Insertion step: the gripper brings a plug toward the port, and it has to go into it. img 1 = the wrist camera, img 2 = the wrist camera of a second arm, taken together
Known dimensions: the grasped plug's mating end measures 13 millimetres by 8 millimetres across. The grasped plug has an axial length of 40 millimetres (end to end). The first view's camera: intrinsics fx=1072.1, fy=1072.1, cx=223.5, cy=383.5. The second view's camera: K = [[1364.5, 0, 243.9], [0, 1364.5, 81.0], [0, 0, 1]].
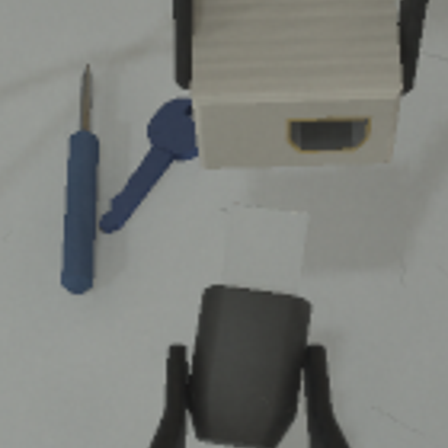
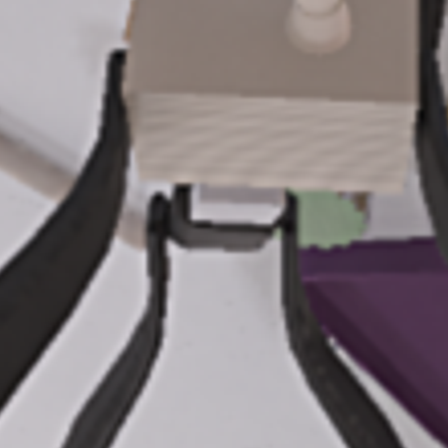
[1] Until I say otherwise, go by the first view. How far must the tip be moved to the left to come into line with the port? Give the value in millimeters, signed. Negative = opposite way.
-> -11
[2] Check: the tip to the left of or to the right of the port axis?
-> Left
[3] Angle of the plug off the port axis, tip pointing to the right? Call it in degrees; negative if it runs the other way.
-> 10
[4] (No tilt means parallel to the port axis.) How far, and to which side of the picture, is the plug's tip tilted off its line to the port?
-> 10° to the right
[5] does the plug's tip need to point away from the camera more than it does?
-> yes
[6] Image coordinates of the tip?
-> (270, 215)
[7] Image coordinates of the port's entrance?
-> (328, 135)
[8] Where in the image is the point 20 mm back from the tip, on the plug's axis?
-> (253, 327)
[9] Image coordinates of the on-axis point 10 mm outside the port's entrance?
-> (330, 182)
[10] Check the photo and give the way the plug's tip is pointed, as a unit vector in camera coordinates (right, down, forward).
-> [0.15, -0.98, 0.15]
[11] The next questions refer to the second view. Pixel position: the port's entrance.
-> (314, 125)
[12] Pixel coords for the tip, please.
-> (242, 178)
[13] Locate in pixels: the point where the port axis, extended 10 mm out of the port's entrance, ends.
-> (313, 159)
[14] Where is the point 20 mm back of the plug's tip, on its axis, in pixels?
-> (228, 203)
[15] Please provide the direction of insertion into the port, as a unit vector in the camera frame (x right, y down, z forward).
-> [-0.02, -0.53, -0.85]
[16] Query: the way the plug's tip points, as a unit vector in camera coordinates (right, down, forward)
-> [0.12, -0.28, -0.95]
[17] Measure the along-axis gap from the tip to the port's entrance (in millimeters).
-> 17
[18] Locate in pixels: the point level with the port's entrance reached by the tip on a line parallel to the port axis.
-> (239, 123)
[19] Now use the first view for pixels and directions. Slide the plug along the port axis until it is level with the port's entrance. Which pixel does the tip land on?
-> (268, 136)
